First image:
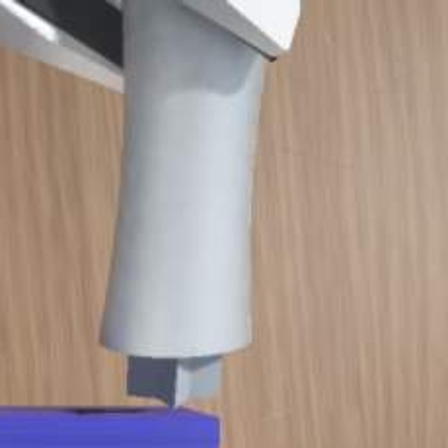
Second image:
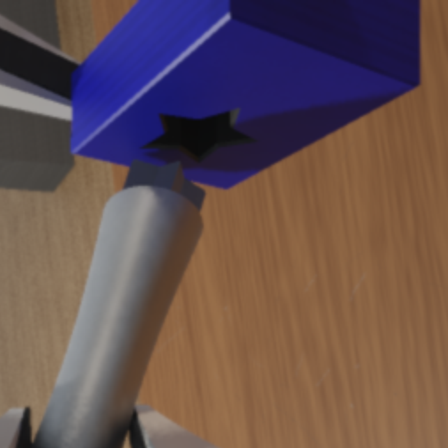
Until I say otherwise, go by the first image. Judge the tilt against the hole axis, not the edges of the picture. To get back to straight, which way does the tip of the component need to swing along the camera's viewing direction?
Toward the camera
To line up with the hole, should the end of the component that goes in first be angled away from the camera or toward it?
toward
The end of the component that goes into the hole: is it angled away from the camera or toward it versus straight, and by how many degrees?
Away from the camera, 19°
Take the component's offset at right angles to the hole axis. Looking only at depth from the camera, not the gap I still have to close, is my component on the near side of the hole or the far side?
It's on the far side.
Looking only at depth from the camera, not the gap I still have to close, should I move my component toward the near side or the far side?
Toward the near side.
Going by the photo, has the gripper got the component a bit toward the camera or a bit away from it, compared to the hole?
A bit away from the camera, 2.6 mm.
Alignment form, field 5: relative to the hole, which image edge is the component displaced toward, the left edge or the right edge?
Right edge
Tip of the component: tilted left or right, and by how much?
Left by 2°
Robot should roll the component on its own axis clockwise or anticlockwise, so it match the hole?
clockwise
